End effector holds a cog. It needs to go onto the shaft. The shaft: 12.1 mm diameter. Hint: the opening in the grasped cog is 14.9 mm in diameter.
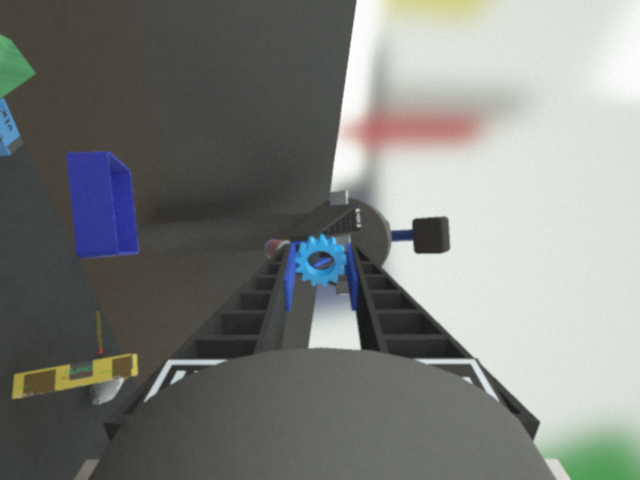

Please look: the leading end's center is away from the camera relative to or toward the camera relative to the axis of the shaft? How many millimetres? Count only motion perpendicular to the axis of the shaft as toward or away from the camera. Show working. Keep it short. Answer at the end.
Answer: Leading end at (320, 257), shaft at (309, 256)
Gap along the axis ≈ 14.5 mm
Pushed straight on, it lands at (311, 256)
Its miss has a component of 2.7 px away from the camera
Scale that way ≈ 1.68 px/mm
Offset = 2.7 / 1.68 = 1.6 mm
So: away, 1.6 mm
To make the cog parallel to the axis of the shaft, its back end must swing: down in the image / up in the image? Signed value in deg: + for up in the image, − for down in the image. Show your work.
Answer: Leading end at (320, 257)
10 mm back along its center line: (320, 266)
If it were straight, that would be at (327, 258)
The difference has a component of 8.8 px down in the image
At about 2.02 px/mm, that's 8.8 / 2.02 = 4.4 mm
Its back end leans asin(4.4 / 10) = 26° that way, so its leading end points up in the image
So: 26
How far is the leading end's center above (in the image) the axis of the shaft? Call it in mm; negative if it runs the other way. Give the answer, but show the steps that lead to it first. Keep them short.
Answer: Leading end at (320, 257), shaft at (309, 256)
Gap along the axis ≈ 14.5 mm
Pushed straight on, it lands at (311, 256)
Its miss has a component of 0.6 px up in the image
Scale that way ≈ 1.77 px/mm
Offset = 0.6 / 1.77 = 0.3 mm
So: 0.3
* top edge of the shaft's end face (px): (311, 245)
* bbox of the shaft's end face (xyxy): [298, 245, 319, 266]
